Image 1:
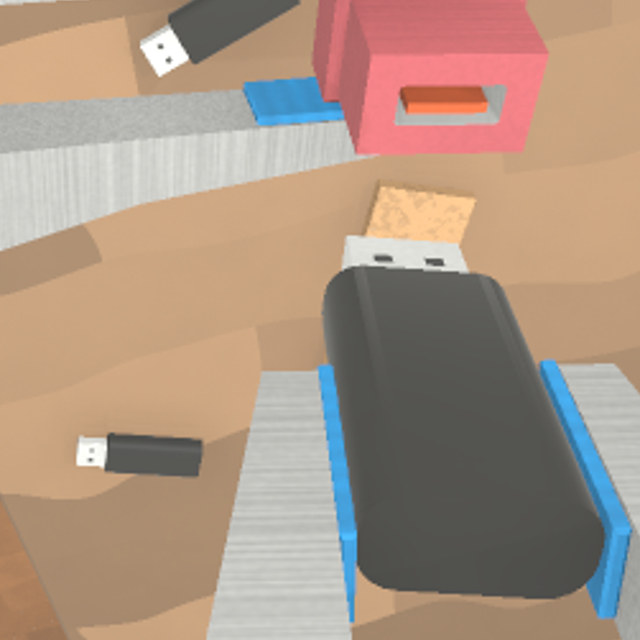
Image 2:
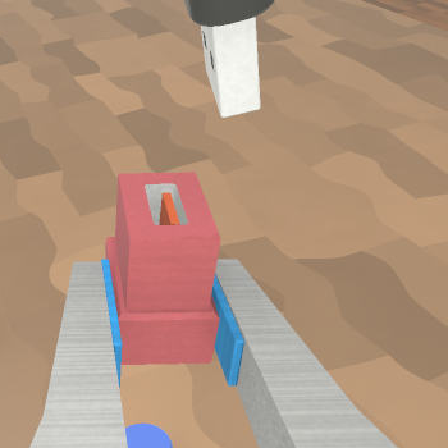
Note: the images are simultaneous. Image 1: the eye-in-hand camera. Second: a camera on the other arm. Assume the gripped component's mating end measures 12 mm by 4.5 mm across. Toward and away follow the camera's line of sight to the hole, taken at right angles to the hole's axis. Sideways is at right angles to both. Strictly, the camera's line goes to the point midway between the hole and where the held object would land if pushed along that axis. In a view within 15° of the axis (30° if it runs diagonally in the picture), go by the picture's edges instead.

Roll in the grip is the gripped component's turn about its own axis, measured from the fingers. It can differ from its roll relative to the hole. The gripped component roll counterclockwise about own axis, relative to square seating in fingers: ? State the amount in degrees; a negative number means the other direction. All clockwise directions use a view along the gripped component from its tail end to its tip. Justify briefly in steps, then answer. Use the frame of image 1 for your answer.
Across its tip, its midline runs from (343, 254) to (455, 262)
Square in the fingers, that would run from (342, 259) to (455, 256)
So it's rolled about 6° clockwise
Answer: -6
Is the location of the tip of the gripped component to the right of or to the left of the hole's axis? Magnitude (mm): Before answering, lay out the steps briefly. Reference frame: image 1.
Tip at (399, 258), hole at (450, 105)
Gap along the axis ≈ 21.3 mm
Pushed straight in, it lands at (362, 143)
Its miss has a component of 95.4 px left
Scale that way ≈ 8.8 px/mm
Offset = 95.4 / 8.8 = 10.8 mm
Answer: 10.8 mm left
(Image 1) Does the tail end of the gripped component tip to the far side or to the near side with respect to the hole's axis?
Near side
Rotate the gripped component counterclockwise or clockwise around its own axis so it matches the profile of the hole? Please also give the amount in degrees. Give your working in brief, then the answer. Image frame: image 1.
Across its tip, its midline runs from (343, 254) to (455, 262)
Matched to the hole, that would run from (343, 256) to (455, 260)
So it's rolled about 2° clockwise
Answer: 2° counterclockwise
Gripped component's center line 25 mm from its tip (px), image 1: (430, 371)
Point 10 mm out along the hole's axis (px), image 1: (471, 156)
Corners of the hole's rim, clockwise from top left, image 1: (400, 86), (508, 84), (498, 124), (393, 126)
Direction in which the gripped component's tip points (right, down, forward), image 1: [0.00, -0.55, 0.84]
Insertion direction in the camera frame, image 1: [-0.11, -0.75, 0.66]
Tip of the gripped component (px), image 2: (231, 89)
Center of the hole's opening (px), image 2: (165, 203)
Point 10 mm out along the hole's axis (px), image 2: (171, 142)
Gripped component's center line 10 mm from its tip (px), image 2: (224, 8)
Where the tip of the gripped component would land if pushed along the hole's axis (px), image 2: (208, 236)
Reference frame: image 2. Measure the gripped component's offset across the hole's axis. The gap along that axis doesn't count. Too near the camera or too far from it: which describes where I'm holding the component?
Too near the camera.
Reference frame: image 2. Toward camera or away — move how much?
8.3 mm away from the camera.
